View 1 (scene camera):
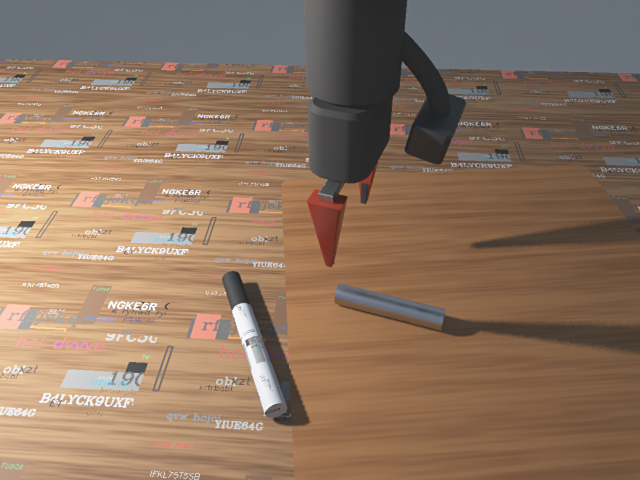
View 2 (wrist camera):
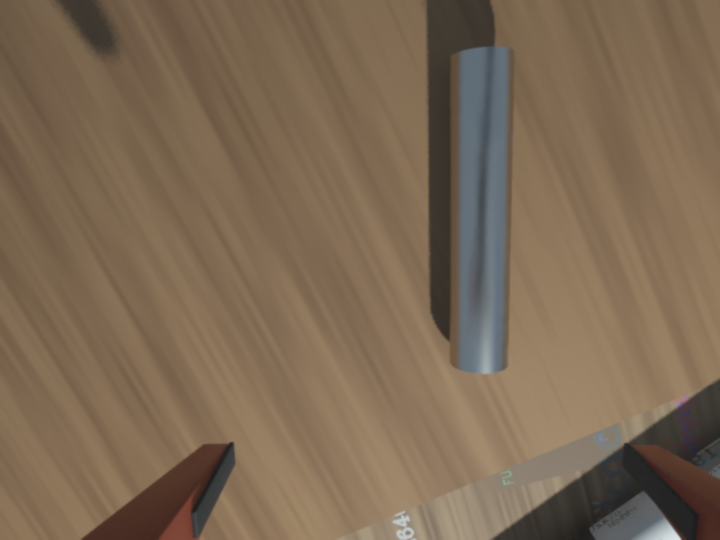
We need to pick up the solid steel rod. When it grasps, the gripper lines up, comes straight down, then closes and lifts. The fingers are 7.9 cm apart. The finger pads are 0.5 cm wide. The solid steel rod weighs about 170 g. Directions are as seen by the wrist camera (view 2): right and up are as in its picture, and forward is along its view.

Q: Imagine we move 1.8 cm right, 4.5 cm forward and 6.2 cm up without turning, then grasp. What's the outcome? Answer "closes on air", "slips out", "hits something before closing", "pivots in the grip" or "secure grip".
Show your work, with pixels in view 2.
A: Open fingertips: (332, 191) and (596, 187)
Their height above the table: 0.4 cm
Way in: clear.
The fingers overlap it by 1.4 cm from their tips.
Width at the pads: 1.7 cm
Once gripped, the pads press on it head-on.
Weight: about 170 g
Center of mass: (479, 218), 0.8 cm horizontally from the middle of where it's gripped
The pads can hold that.
Answer: secure grip
